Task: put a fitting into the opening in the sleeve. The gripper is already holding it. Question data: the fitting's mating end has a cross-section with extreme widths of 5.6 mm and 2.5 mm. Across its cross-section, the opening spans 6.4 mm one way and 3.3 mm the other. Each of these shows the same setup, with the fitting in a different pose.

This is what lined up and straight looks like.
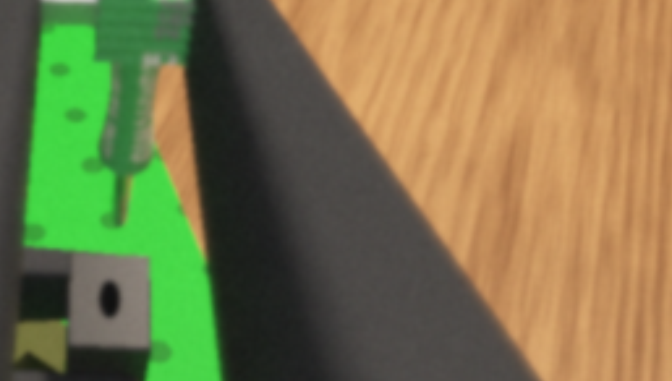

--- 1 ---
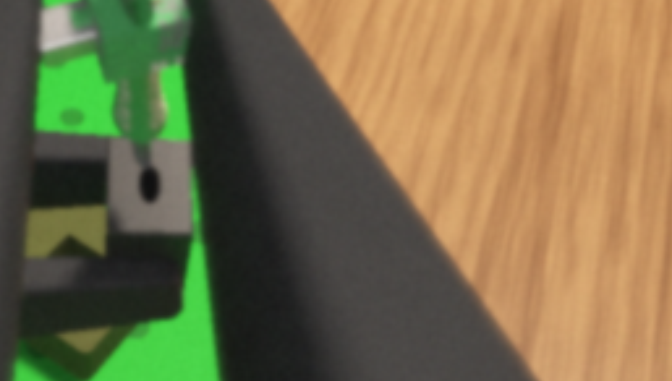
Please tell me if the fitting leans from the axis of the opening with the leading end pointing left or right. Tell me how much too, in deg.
right, 2°
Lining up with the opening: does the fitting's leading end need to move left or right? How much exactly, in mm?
right, 1.6 mm
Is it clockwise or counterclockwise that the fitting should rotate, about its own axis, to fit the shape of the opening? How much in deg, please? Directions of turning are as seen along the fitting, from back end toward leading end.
clockwise, 17°
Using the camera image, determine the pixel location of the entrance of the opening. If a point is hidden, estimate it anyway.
(149, 184)
